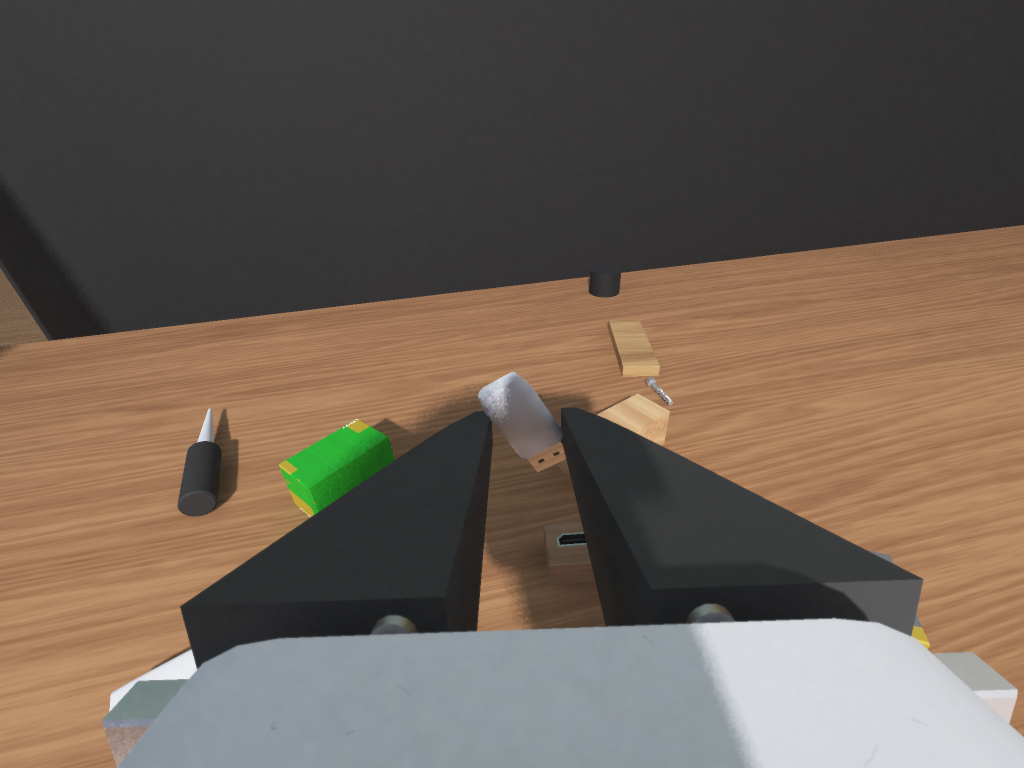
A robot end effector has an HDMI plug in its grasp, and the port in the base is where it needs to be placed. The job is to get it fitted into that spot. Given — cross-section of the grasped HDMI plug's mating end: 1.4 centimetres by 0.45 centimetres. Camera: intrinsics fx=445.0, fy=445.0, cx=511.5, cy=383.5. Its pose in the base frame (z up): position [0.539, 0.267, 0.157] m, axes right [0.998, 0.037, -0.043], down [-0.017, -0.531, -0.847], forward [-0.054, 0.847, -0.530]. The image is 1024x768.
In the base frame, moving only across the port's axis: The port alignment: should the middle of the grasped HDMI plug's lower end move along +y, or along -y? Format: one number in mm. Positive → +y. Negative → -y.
+15.2
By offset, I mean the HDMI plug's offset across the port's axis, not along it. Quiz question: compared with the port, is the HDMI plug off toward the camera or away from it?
Toward it
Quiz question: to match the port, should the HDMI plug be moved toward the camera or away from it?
Away from it
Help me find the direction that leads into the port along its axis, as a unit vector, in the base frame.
[0.00, 0.00, -1.00]
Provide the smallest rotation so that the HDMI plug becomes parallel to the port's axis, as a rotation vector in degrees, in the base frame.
[0, 30, 0]
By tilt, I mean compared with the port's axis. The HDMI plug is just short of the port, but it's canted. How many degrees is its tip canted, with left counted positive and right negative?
-29°
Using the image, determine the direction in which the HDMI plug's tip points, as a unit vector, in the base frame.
[0.49, 0.01, -0.87]
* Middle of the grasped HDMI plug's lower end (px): (554, 460)
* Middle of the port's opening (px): (574, 539)
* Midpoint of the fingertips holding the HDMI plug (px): (526, 424)
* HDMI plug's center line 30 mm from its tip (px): (510, 403)
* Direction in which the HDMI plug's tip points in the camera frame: [0.53, 0.72, 0.44]
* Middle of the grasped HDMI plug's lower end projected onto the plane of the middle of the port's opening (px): (553, 567)
